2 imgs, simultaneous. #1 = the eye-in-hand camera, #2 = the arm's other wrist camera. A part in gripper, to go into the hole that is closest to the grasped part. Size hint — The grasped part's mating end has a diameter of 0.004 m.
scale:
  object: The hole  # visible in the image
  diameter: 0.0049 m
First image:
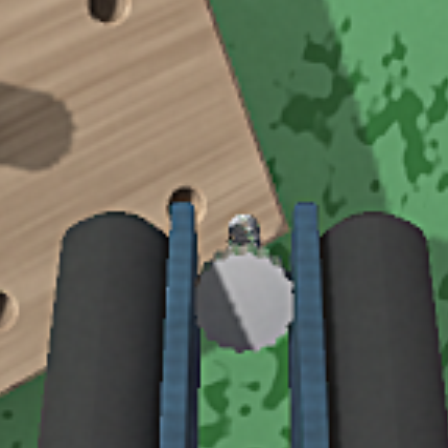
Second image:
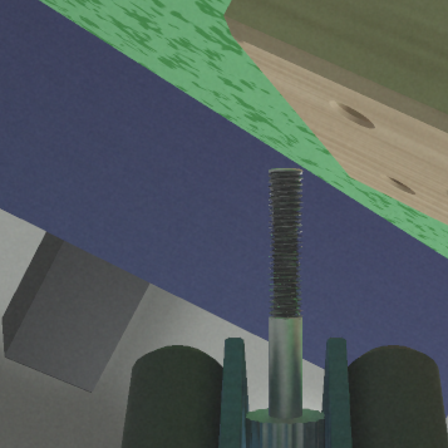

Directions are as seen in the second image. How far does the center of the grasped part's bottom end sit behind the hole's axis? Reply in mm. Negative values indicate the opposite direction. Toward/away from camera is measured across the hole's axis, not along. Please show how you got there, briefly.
The second image: tip at (285,169), hole at (352,114)
The first image: tip at (244,228), hole at (187,206)
Let g be the gap along the axis, d the offset away from the second image's camera, and s the offset to the right in the second image
s ≈ -3.6 mm
In the second image it looks 8.6 mm out along the axis: 0.98 g + 0.2 d = 8.6
In the first image it looks -0.2 mm across the axis (down is positive): -0.92 d + 0.4 s = -0.2
Solving: g = 9.1 mm, d = -1.3 mm
Final answer: -1.3
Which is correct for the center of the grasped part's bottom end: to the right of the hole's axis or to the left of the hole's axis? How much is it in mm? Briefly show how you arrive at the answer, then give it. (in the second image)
Tip at (285,169), hole at (352,114)
Gap along the axis ≈ 9.1 mm
Pushed straight in, it lands at (325,96)
Its miss has a component of 32.3 px to the left
Scale that way ≈ 9.03 px/mm
Offset = 32.3 / 9.03 = 3.6 mm
Final answer: Left, 3.6 mm
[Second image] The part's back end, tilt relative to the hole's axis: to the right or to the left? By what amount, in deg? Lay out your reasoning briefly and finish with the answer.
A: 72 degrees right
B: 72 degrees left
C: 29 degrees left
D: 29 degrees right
Tip at (285,169)
30 mm back along its center line: (285,434)
If it were straight, that would be at (159,403)
The difference has a component of 125.5 px to the right
At about 8.66 px/mm, that's 125.5 / 8.66 = 14.5 mm
Its back end leans asin(14.5 / 30) = 29° that way, so its tip points to the left
Final answer: D
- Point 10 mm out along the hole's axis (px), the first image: (222,221)
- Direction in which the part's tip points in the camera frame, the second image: [0.00, -0.99, -0.12]
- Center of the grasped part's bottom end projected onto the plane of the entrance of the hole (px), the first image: (211,215)
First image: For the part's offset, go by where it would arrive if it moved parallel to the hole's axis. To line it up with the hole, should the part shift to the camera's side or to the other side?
the camera's side
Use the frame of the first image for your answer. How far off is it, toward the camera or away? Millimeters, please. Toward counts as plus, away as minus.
-3.8 mm
